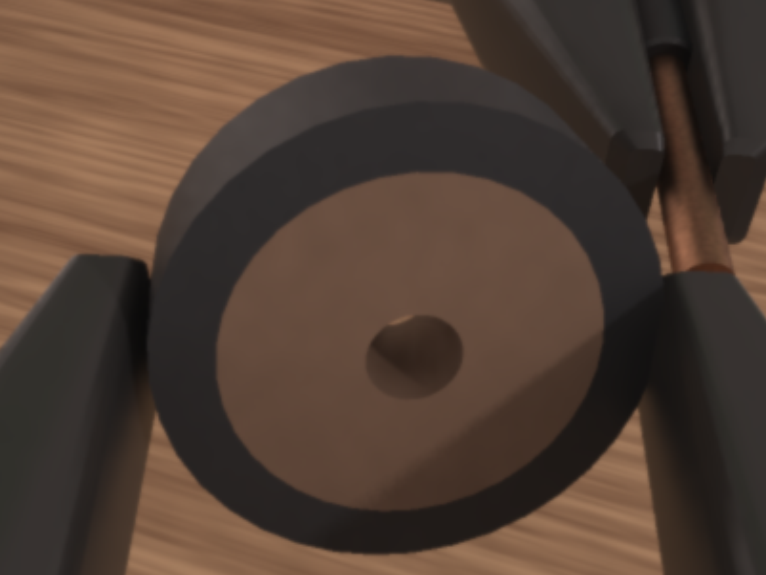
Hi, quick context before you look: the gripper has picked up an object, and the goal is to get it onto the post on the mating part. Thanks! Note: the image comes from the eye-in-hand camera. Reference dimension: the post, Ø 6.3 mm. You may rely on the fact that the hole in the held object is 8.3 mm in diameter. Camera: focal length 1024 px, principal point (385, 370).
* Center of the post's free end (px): (705, 285)
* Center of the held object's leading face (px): (389, 286)
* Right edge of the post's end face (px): (736, 283)
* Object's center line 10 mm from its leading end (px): (408, 340)
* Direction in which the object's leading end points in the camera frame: [-0.16, -0.53, 0.83]
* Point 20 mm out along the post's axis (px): (736, 429)
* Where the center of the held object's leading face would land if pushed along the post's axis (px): (397, 210)

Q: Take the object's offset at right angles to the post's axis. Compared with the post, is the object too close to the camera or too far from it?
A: Too close

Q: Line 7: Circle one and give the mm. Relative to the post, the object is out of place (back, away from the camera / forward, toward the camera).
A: Forward, toward the camera, 13 mm

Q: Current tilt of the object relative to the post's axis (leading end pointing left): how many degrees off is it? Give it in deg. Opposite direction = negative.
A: 15.7

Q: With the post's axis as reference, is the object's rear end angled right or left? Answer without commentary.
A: Right

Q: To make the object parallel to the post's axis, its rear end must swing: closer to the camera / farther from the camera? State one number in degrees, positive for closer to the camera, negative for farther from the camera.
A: -11.5
